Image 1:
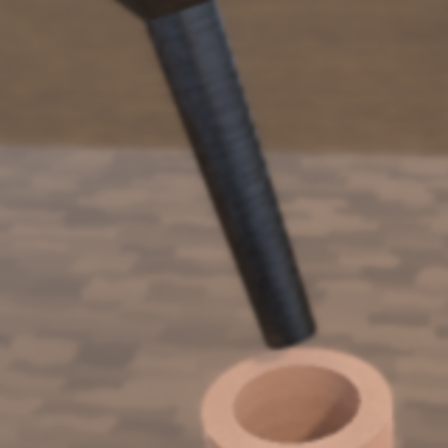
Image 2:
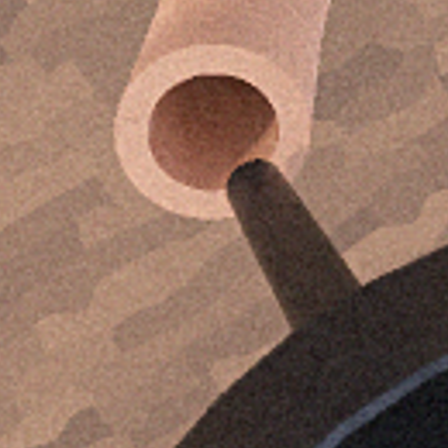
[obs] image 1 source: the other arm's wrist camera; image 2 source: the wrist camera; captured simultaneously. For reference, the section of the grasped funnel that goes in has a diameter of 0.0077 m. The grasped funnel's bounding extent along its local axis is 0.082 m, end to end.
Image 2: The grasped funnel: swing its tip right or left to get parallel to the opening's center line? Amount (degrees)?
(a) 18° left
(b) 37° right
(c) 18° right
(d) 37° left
c
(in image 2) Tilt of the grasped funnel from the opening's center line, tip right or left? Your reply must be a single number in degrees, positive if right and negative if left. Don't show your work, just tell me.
-18
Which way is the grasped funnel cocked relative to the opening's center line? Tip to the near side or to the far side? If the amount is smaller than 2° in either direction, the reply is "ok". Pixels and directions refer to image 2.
Far side
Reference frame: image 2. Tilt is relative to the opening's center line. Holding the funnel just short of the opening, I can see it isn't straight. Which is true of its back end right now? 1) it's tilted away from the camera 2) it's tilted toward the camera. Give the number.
2
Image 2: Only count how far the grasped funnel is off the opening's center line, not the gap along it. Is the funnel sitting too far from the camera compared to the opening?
Yes
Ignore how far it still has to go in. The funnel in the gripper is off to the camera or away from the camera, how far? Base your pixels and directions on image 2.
Away from the camera, 3.3 mm.
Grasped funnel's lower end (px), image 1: [291, 336]
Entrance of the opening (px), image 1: [296, 402]
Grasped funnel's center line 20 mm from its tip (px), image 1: [233, 166]
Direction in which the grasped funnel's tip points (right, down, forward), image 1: [0.29, 0.89, 0.34]
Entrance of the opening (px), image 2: [213, 132]
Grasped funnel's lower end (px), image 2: [254, 186]
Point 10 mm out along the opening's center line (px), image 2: [203, 174]
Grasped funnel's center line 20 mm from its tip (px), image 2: [305, 271]
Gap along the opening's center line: 4.3 mm
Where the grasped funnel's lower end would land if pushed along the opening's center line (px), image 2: [257, 167]
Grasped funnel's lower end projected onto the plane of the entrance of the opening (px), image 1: [294, 368]
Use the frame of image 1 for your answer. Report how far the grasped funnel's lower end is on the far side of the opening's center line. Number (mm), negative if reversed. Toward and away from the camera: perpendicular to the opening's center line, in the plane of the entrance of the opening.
+6.3
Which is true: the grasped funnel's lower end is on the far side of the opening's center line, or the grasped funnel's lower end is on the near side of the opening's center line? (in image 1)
Far side
